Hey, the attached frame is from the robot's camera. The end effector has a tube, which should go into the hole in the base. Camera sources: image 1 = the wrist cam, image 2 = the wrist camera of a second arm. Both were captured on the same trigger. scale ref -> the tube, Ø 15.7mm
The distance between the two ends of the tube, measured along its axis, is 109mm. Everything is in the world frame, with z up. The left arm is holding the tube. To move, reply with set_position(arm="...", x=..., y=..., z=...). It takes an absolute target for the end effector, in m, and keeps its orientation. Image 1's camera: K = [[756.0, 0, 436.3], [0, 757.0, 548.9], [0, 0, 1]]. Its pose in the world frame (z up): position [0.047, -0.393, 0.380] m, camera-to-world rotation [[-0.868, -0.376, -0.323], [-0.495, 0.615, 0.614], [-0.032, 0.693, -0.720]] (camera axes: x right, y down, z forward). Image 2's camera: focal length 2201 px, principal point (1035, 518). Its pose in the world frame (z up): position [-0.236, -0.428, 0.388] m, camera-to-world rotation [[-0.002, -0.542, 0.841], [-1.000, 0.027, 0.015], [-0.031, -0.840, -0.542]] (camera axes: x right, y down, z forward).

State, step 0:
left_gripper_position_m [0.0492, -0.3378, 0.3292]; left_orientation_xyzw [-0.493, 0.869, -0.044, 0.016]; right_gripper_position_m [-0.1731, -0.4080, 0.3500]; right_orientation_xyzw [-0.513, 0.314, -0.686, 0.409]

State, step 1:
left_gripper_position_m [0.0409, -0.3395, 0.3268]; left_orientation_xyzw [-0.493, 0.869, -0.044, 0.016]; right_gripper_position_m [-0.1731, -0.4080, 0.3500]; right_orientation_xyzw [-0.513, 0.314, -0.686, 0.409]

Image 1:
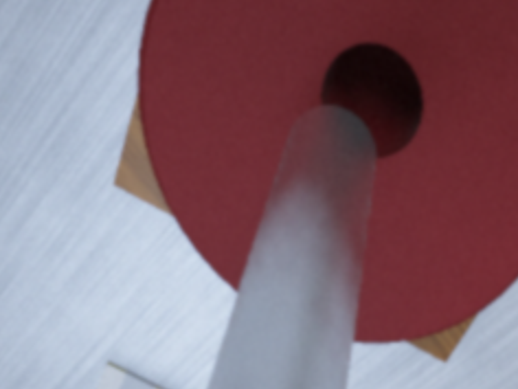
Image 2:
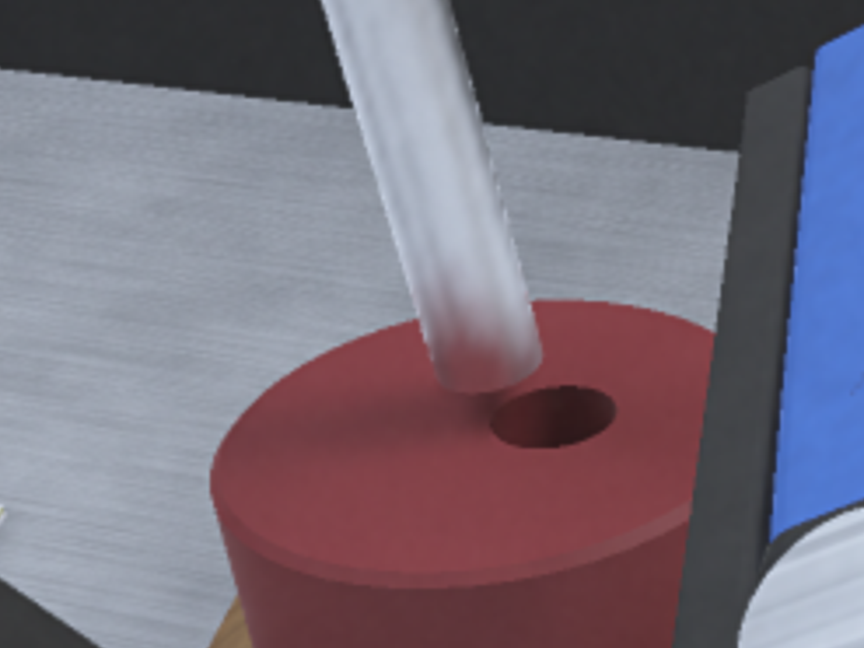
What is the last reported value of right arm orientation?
[-0.513, 0.314, -0.686, 0.409]
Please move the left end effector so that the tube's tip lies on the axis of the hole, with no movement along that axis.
set_position(arm="left", x=0.0380, y=-0.3483, z=0.3268)
